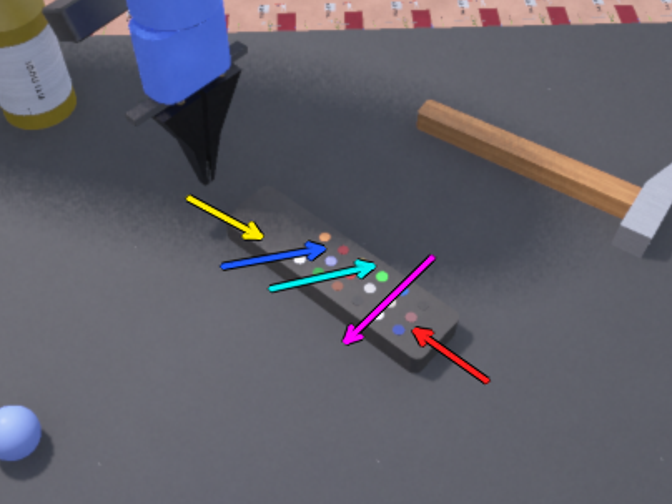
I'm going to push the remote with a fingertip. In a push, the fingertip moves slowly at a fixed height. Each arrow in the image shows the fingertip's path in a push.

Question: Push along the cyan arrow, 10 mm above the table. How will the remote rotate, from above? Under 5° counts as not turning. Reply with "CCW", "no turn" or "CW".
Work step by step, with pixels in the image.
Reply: The push goes from (271, 288) to (371, 266).
In the image, it goes mostly right.
The center of mass is at (335, 272).
The push's line passes through the center of mass.
Pushing right, through the center of mass, slides it with almost no turn.
Answer: no turn
